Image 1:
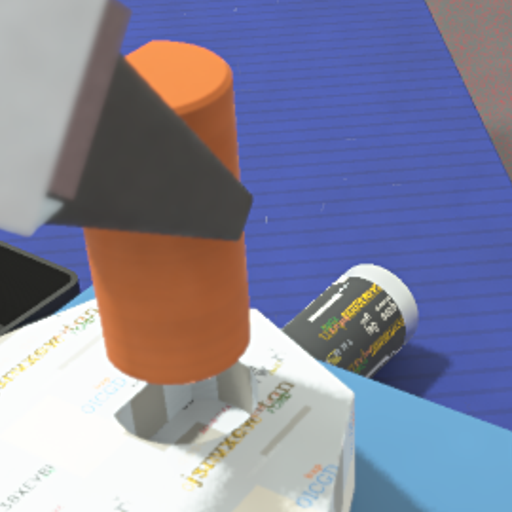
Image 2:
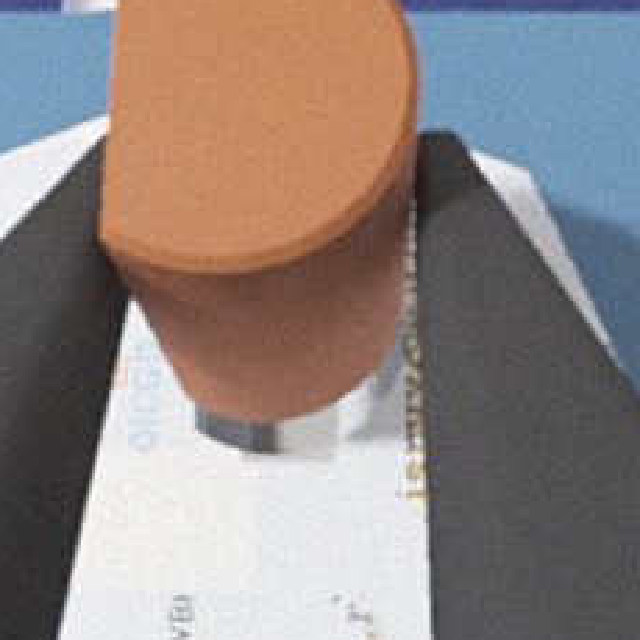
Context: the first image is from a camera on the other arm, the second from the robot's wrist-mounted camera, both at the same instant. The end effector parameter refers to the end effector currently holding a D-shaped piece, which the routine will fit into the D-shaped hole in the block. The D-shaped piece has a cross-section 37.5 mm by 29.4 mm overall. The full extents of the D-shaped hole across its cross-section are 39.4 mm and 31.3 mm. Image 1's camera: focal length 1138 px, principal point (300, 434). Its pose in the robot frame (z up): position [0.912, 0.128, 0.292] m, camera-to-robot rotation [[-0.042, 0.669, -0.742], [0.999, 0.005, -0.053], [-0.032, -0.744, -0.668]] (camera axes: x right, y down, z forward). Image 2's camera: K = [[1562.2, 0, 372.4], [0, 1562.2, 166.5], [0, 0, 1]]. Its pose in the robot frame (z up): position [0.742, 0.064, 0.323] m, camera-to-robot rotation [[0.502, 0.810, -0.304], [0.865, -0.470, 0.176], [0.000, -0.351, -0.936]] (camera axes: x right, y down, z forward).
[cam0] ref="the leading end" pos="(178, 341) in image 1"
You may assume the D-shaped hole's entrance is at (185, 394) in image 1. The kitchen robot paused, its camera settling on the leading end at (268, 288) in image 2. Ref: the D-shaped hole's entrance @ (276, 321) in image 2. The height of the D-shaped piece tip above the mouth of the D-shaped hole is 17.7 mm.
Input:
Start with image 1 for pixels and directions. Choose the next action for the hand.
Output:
It's lined up and straight, so push it straight in.
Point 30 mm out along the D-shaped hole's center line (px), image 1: (173, 301)
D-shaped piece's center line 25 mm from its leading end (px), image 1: (167, 257)
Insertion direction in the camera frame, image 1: [0.03, 0.74, 0.67]
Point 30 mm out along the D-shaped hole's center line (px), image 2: (262, 261)
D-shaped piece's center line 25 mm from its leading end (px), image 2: (255, 230)
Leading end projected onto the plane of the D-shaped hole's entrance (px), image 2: (276, 321)
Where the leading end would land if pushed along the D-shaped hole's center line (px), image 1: (185, 394)
